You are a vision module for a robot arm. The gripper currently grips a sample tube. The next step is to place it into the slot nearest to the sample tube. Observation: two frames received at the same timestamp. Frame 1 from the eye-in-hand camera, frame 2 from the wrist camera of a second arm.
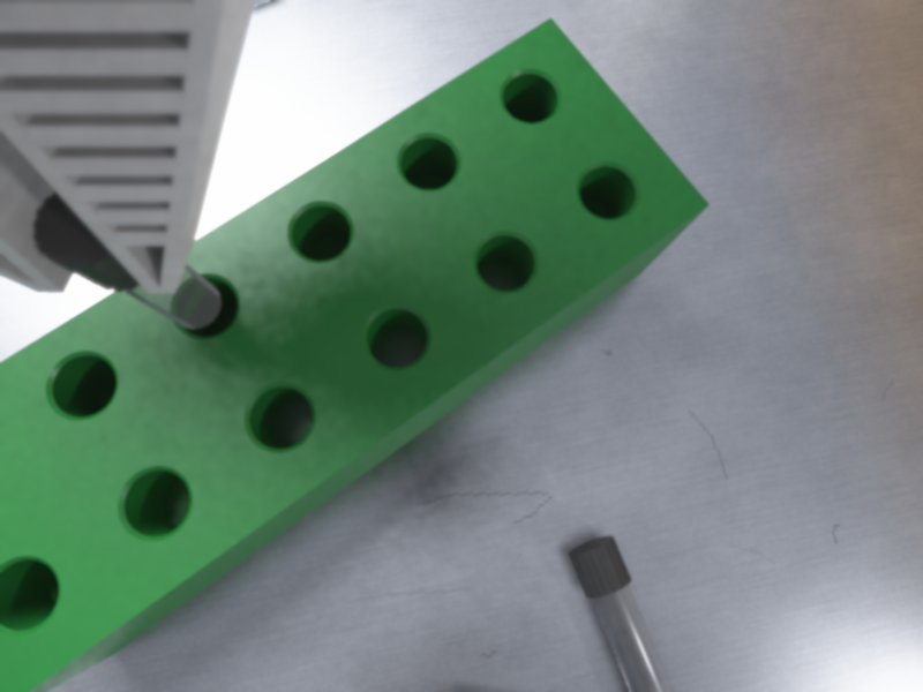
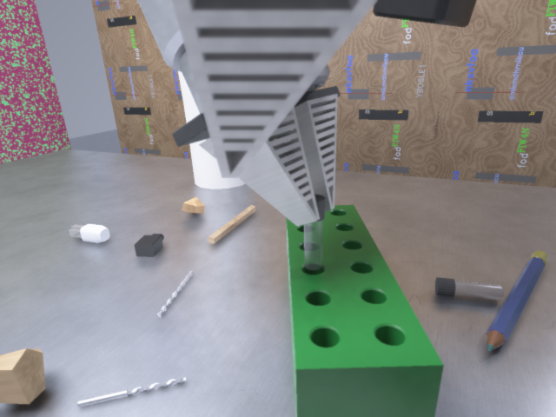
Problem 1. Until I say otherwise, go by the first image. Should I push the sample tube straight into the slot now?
Yes. It's lined up and straight, so guide it straight in.
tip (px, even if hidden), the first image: x=197, y=305
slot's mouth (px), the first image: x=205, y=306
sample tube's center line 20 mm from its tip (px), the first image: x=148, y=270
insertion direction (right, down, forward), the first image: [-0.03, 0.20, 0.98]
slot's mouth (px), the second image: x=313, y=268
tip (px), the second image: x=313, y=266
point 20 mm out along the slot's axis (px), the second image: x=313, y=234
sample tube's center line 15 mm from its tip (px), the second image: x=313, y=240
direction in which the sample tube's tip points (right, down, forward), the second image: [0.03, 0.93, 0.36]
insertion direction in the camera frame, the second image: [0.04, 0.93, 0.36]
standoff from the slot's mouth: 2.0 mm
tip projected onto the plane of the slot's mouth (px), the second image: x=313, y=269
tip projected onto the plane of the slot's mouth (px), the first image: x=201, y=308
